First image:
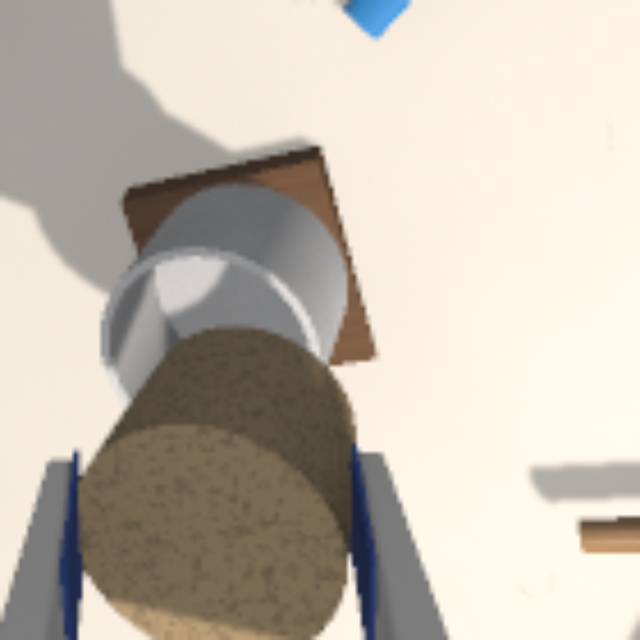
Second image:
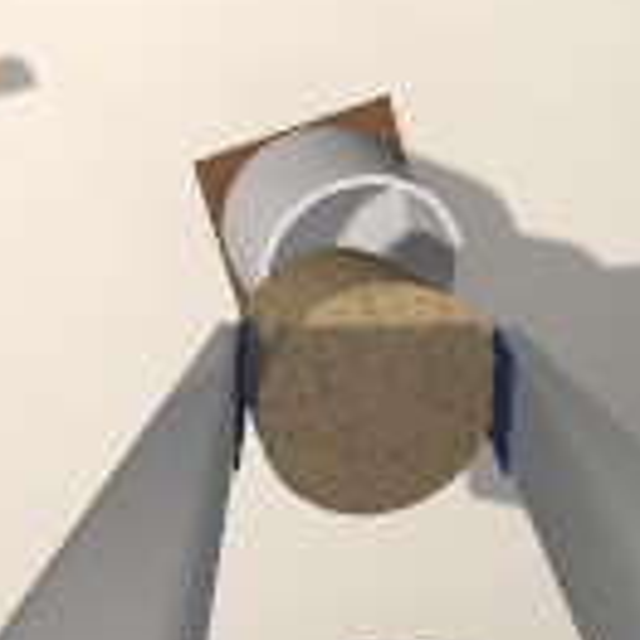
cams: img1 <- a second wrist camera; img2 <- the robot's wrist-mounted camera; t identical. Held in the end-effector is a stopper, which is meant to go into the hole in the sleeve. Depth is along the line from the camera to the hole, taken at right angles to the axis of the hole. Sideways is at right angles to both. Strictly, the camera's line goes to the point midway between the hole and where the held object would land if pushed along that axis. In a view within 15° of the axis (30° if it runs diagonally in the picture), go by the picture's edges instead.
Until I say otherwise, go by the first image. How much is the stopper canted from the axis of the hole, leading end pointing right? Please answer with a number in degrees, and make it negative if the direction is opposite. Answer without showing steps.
-2

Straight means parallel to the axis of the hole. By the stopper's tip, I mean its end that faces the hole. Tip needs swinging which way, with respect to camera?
Away from the camera.

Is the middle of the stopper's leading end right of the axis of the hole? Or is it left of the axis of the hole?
right

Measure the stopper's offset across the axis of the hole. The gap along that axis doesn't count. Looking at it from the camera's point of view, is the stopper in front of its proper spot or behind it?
front

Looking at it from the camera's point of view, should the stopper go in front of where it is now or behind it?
behind
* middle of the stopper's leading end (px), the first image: (249, 419)
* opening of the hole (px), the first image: (208, 354)
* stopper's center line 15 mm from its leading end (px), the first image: (224, 492)
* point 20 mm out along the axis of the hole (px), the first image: (171, 424)
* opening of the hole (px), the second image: (362, 277)
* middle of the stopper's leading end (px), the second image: (330, 339)
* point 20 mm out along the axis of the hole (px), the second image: (402, 328)
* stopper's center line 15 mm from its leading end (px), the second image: (359, 376)
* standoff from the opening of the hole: 18.6 mm
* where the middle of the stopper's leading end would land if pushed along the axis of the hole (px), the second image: (298, 290)
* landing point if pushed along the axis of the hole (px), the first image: (277, 354)

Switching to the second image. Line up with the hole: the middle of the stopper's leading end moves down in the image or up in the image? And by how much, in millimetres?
1.0 mm up
